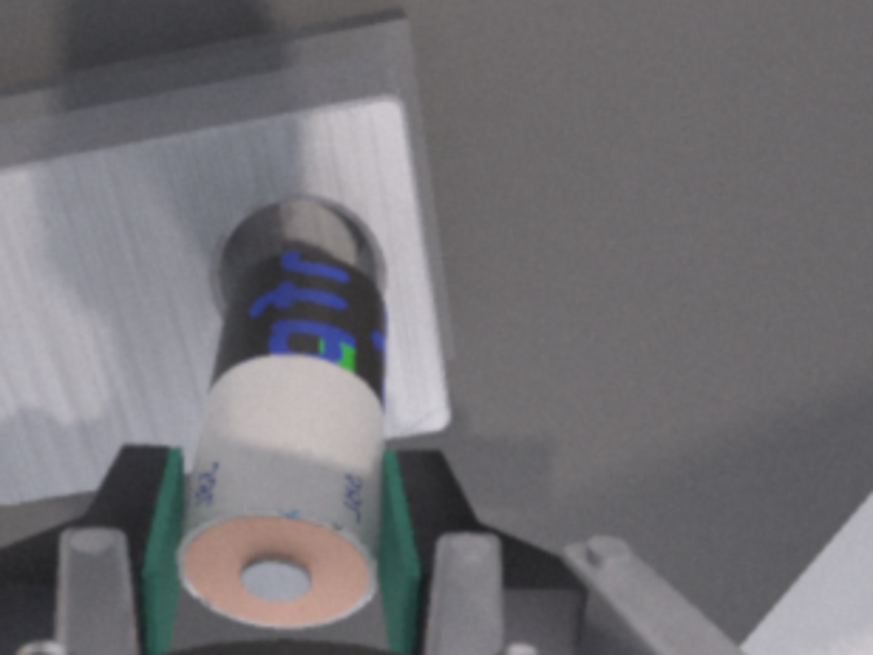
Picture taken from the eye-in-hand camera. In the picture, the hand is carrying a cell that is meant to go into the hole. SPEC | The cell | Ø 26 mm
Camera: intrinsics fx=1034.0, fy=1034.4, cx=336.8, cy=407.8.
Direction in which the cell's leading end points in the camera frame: [0.06, -0.72, 0.70]
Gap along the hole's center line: 8.2 mm

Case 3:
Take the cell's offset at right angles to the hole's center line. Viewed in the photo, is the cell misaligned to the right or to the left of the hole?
Right

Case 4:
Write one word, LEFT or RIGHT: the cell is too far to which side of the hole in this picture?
RIGHT
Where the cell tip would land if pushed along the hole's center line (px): [307, 296]
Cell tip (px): [307, 315]
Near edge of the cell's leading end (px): [305, 250]

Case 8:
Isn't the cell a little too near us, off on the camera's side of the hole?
No

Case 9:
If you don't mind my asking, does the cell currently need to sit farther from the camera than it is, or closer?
closer

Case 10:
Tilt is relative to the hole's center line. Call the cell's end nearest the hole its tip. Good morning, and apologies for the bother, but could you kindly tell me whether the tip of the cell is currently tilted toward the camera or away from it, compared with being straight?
Toward

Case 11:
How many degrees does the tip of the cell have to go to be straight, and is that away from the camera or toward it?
17°, away from the camera
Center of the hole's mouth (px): [298, 280]
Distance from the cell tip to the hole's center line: 3.2 mm
